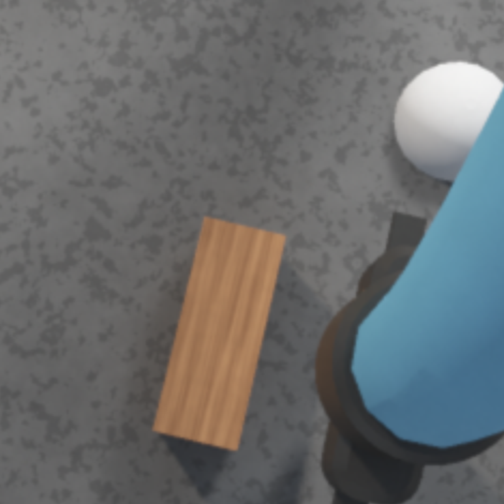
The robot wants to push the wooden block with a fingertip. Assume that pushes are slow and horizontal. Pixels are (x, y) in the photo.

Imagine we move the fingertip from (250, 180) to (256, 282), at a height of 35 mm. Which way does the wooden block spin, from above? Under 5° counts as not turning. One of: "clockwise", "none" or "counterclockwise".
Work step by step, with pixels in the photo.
In the photo, it goes mostly down.
The center of mass is at (219, 335).
The push's line passes right of the center of mass.
Pushing down, right of the center of mass, turns it clockwise.
Answer: clockwise
